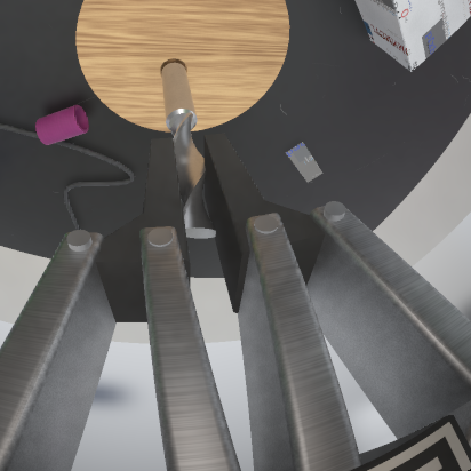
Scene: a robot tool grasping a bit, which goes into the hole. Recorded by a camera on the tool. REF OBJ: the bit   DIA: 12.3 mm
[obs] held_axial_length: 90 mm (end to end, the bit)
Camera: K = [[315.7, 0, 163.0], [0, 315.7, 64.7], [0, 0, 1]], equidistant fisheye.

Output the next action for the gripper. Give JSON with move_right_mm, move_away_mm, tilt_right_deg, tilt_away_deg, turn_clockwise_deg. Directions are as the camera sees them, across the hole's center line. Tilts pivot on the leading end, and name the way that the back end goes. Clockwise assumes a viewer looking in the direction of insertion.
{"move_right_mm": 0.1, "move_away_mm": 0.0, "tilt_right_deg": 0, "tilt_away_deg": 0, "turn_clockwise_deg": 0}
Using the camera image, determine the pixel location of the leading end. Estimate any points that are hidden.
(173, 72)
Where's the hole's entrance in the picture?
(173, 70)
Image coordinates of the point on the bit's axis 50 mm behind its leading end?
(184, 139)
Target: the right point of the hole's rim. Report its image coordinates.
(186, 68)
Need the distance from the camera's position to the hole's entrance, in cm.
15.8 cm
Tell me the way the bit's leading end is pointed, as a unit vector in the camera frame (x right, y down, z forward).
[-0.05, -0.47, 0.88]
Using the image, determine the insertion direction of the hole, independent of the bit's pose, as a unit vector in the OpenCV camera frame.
[-0.05, -0.47, 0.88]
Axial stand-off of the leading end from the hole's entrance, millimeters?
1.6 mm
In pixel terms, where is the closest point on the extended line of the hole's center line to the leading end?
(173, 72)
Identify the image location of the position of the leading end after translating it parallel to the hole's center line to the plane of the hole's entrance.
(173, 70)
